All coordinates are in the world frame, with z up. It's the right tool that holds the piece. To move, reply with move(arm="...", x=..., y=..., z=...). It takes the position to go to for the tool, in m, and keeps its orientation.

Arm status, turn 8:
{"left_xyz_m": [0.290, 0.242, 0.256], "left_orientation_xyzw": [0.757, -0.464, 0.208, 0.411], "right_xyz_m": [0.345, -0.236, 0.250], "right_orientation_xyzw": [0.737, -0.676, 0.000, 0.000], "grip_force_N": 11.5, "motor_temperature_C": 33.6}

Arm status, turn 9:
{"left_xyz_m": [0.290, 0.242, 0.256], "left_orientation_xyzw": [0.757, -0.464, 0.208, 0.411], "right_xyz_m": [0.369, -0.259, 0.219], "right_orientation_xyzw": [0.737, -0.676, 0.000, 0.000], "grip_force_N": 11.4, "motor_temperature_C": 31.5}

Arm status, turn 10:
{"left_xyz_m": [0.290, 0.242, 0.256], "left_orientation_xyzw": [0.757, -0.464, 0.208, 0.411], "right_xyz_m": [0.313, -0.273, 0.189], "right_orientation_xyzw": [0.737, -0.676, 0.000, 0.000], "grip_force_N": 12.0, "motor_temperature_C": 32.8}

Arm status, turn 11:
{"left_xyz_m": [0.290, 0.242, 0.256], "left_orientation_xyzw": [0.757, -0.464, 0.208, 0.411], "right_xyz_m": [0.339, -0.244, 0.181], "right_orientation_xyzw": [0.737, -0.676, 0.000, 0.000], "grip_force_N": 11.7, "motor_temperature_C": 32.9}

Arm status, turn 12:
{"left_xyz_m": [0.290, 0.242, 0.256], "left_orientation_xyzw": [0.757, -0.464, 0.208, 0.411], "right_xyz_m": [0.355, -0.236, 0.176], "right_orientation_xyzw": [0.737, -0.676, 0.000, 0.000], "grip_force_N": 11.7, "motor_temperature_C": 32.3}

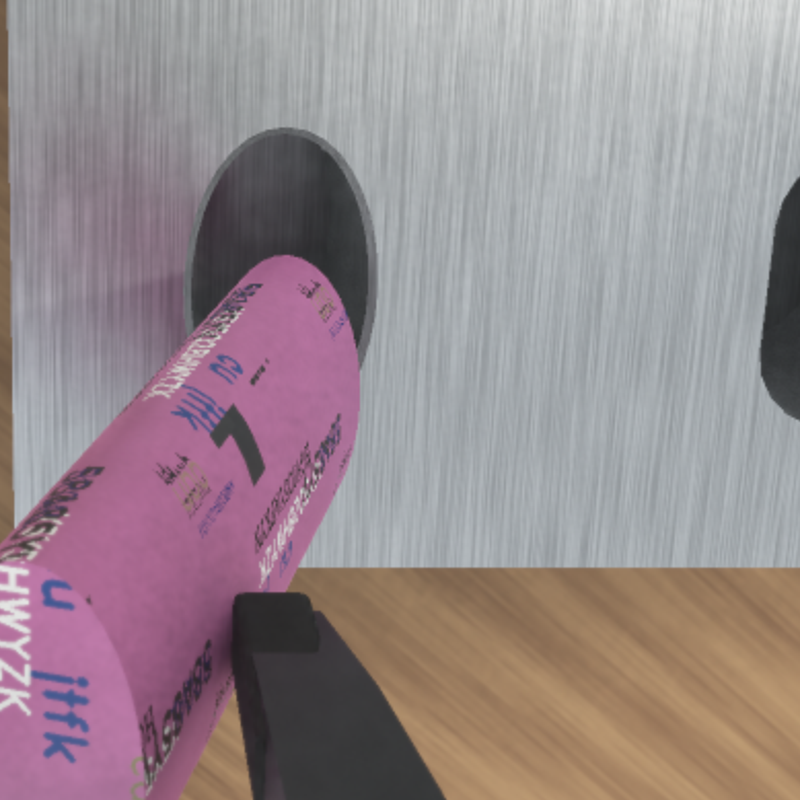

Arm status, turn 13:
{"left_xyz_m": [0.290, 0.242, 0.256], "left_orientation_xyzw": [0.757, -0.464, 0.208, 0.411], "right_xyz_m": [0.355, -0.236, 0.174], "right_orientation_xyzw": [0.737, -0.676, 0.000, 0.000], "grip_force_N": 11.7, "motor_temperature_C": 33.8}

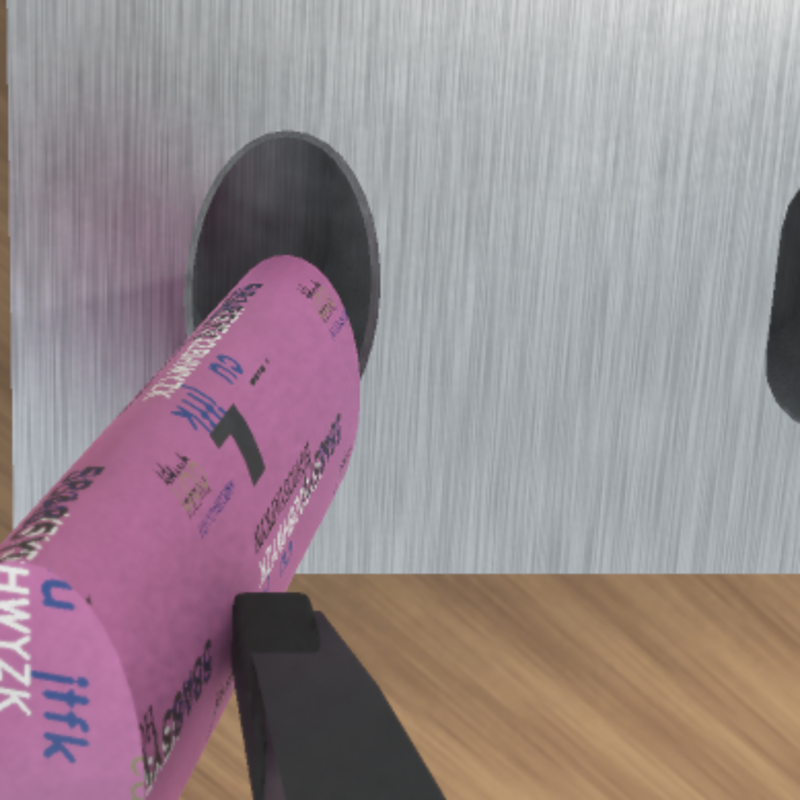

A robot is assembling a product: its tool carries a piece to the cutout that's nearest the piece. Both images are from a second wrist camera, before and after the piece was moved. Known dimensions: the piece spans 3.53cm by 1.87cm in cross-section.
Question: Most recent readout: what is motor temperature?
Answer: 33.8 C
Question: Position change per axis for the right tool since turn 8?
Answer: [0.010, 0.000, -0.076]
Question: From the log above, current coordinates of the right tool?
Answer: [0.355, -0.236, 0.174]
